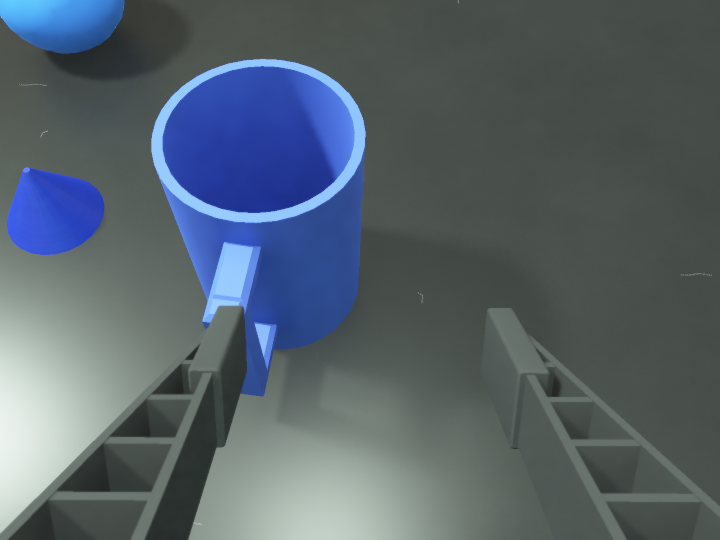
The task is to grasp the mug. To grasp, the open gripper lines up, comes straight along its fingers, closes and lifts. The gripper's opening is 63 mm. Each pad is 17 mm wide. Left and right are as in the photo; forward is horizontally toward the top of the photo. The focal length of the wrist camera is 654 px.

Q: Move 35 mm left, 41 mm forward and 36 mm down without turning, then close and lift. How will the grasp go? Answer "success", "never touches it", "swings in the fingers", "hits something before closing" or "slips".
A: success

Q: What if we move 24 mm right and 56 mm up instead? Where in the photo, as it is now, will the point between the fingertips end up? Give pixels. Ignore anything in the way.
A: [497, 224]

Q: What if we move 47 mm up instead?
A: [372, 248]

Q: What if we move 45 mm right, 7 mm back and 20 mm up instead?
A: [560, 336]

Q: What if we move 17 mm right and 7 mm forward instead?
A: [426, 315]

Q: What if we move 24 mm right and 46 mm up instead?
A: [490, 251]

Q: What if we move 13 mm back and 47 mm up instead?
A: [373, 304]

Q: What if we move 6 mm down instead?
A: [364, 349]
